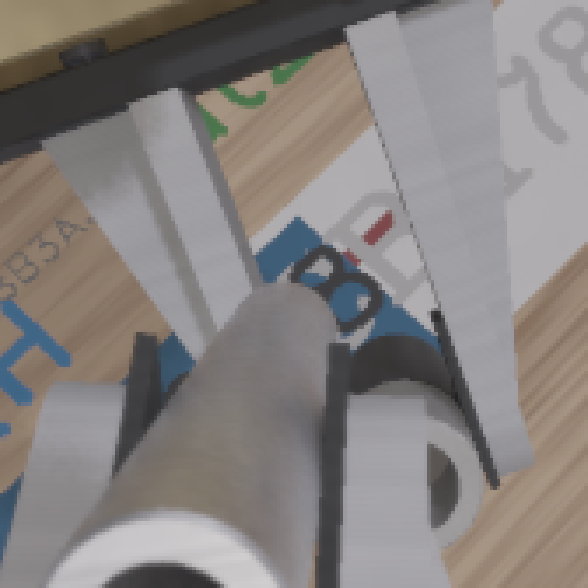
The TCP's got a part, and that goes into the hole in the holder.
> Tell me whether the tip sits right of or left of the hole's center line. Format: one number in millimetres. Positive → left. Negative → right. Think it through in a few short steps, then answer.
Tip at (283, 336), hole at (410, 488)
Gap along the axis ≈ 17.9 mm
Pushed straight in, it lands at (289, 306)
Its miss has a component of 117.9 px left
Scale that way ≈ 8.92 px/mm
Offset = 117.9 / 8.92 = 13.2 mm
=> 13.2
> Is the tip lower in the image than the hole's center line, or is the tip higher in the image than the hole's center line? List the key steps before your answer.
Tip at (283, 336), hole at (410, 488)
Gap along the axis ≈ 17.9 mm
Pushed straight in, it lands at (289, 306)
Its miss has a component of 183.7 px up in the image
Scale that way ≈ 8.69 px/mm
Offset = 183.7 / 8.69 = 21.1 mm
=> higher
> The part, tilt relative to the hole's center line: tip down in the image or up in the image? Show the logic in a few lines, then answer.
Tip at (283, 336)
50 mm back along its center line: (250, 422)
If it were straight, that would be at (259, 465)
The difference has a component of 43.0 px up in the image
At about 13.77 px/mm, that's 43.0 / 13.77 = 3.1 mm
Its tail end leans asin(3.1 / 50) = 4° that way, so its tip points down in the image
=> down
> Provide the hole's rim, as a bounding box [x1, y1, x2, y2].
[360, 440, 460, 536]
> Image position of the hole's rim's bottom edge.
(410, 536)
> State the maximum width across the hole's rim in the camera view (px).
100
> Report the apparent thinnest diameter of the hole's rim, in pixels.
96
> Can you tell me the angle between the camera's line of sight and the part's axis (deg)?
7
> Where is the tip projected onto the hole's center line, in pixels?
(417, 535)
